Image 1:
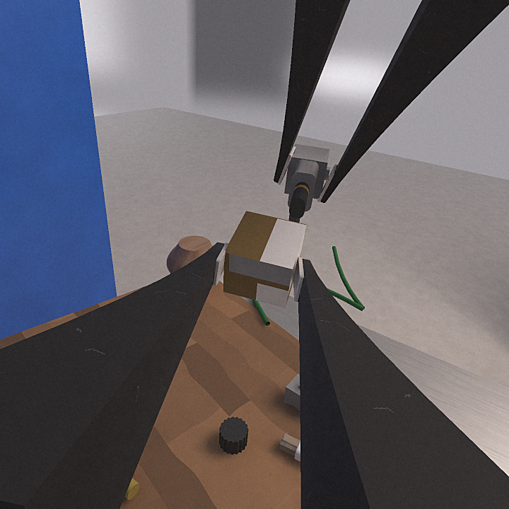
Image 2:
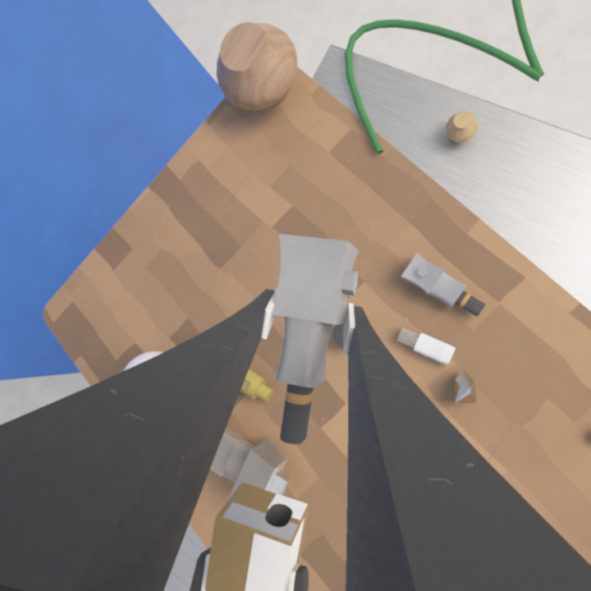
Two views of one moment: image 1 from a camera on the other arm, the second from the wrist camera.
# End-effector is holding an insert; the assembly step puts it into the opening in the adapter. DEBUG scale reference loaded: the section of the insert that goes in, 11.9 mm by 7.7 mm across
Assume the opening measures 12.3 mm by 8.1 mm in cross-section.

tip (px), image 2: (293, 438)
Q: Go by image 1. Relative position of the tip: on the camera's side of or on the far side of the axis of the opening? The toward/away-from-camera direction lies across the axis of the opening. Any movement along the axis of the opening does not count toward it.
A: far side
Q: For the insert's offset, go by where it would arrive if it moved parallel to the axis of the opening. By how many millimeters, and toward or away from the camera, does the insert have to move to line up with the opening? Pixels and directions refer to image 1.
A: 1.8 mm toward the camera.
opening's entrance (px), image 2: (279, 515)
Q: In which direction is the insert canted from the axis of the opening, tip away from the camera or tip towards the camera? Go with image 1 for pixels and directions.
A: towards
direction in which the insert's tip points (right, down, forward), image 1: [-0.21, 0.52, -0.83]
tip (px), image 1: (297, 208)
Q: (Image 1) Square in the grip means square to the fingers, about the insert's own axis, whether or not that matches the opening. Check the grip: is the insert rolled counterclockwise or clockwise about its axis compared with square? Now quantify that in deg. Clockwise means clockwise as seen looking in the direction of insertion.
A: 14° clockwise
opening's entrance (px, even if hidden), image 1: (285, 238)
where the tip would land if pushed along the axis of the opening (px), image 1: (285, 241)
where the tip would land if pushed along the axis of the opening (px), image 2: (280, 511)
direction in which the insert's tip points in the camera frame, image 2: [-0.14, 0.99, 0.01]
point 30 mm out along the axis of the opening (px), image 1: (298, 202)
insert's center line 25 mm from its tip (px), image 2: (303, 363)
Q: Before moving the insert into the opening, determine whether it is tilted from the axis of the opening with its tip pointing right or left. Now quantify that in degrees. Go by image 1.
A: 2° right
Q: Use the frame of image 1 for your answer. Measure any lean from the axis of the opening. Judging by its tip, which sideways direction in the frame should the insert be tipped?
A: Left
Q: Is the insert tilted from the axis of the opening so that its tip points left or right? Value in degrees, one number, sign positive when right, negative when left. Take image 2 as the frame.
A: 2
